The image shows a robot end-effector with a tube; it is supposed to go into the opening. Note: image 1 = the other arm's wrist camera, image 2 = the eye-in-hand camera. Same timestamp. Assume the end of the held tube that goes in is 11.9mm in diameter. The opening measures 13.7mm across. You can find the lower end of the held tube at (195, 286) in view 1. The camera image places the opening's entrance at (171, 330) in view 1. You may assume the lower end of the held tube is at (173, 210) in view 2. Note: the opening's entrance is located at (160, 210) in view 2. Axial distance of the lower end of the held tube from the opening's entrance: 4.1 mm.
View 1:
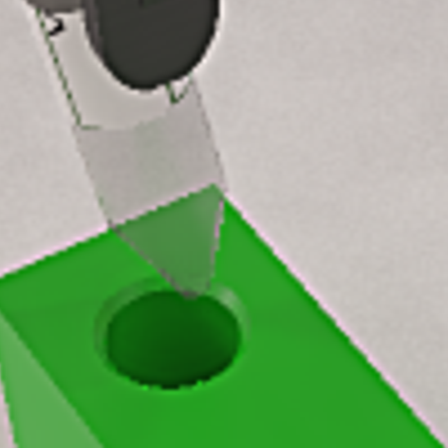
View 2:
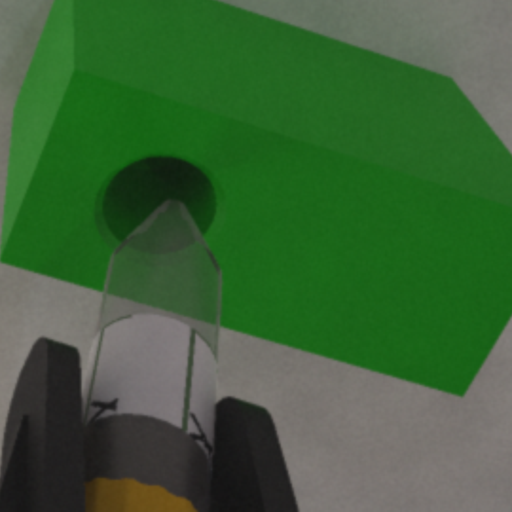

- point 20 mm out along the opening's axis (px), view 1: (152, 162)
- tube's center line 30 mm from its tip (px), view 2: (144, 429)
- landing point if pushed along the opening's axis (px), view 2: (170, 190)
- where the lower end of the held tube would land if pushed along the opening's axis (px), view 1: (198, 318)

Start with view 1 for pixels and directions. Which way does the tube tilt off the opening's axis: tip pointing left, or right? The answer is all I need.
right

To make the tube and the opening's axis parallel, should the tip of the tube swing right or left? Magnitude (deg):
left, 11°

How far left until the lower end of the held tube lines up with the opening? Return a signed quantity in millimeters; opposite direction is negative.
2.8

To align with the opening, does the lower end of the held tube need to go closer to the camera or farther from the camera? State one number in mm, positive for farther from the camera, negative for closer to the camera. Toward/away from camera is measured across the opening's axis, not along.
-1.3

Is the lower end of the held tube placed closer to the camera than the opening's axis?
no

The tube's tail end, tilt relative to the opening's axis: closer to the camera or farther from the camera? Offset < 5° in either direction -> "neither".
neither

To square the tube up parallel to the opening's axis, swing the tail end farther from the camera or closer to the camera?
closer
